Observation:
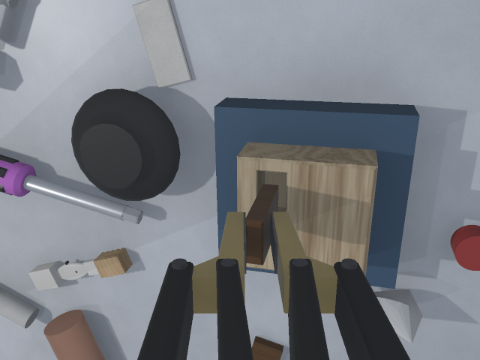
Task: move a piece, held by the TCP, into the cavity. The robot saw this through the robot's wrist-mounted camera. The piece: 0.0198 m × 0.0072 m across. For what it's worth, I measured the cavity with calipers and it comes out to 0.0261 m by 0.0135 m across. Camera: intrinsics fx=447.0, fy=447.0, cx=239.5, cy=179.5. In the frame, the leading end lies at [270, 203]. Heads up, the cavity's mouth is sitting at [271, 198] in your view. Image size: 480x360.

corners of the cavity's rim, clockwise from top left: [257, 171], [286, 173], [285, 225], [257, 222]
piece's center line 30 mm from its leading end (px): [258, 233]
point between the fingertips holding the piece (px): [257, 226]
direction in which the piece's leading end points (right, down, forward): [0.24, -0.36, 0.90]
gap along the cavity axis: 0.2 mm
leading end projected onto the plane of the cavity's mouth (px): [270, 203]
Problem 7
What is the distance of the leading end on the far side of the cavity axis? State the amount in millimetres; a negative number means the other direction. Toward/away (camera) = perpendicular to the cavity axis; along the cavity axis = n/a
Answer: +2.4
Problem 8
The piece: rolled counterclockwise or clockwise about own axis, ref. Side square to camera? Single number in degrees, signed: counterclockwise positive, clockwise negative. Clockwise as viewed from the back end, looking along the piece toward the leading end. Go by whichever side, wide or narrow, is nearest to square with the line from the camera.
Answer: +19.7
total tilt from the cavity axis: 0.1°
